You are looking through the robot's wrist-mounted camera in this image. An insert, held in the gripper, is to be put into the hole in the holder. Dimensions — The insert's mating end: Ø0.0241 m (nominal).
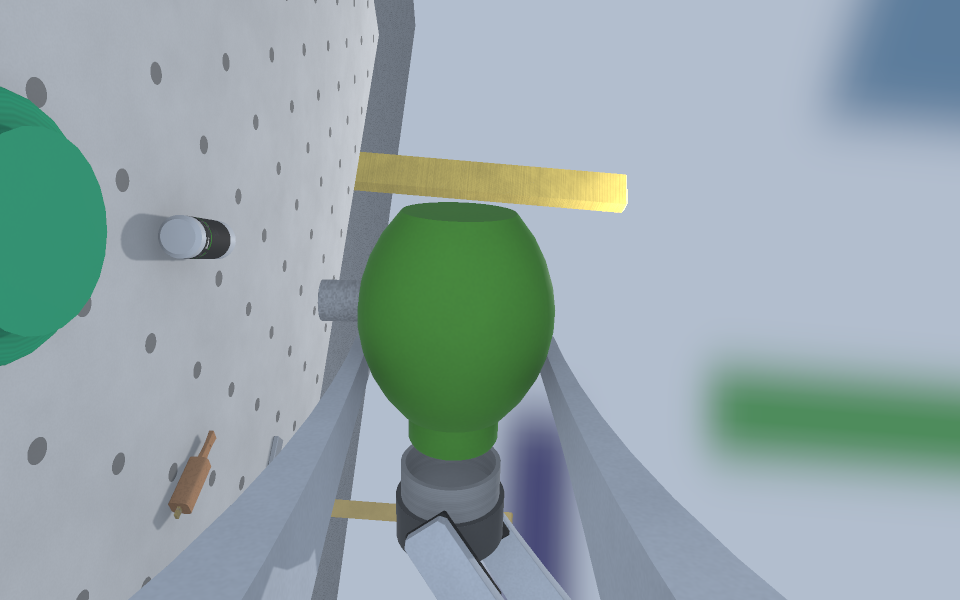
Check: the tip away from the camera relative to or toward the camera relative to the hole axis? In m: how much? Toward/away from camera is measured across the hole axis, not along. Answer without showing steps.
0.0067 m toward

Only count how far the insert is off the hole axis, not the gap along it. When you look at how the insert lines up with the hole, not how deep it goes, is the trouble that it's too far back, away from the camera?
No

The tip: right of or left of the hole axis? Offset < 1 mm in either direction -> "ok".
ok

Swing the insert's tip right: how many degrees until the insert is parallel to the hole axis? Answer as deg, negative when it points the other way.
0.5
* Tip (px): [453, 436]
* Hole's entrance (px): [451, 459]
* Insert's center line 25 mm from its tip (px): [455, 351]
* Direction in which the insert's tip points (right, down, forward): [-0.04, 0.95, 0.31]
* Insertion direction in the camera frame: [-0.03, 0.95, 0.31]
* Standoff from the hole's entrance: 0.0116 m
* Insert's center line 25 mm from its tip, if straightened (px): [454, 351]
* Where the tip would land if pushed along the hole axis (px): [452, 473]
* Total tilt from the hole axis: 0.6°
